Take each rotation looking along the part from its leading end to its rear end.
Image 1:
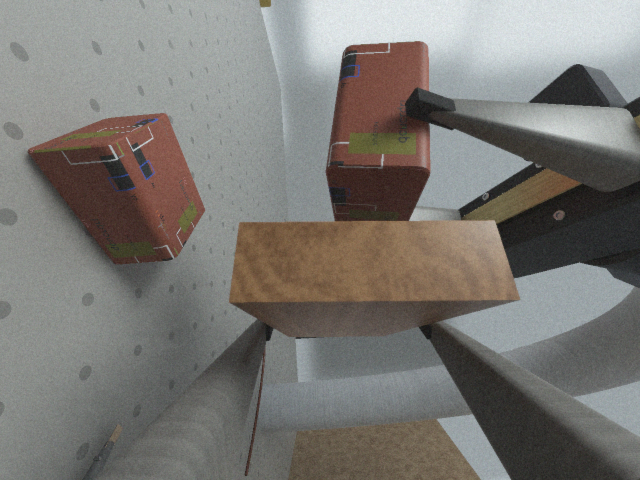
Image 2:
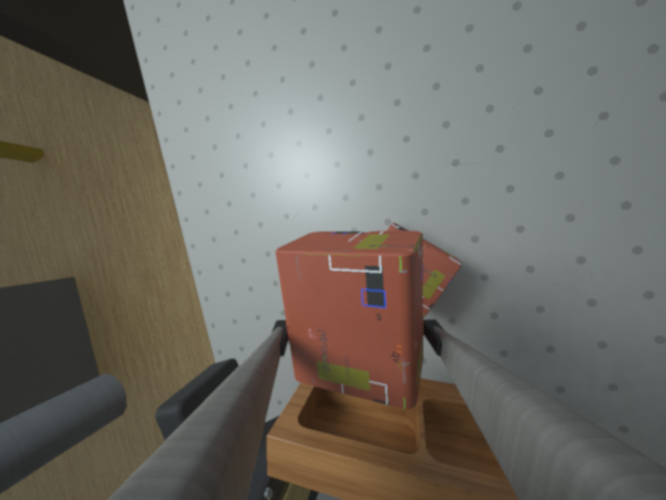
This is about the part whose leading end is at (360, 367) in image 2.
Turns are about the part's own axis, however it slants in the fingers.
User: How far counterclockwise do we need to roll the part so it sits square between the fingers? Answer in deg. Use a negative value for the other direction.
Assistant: -23.9
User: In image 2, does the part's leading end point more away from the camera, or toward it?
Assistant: away
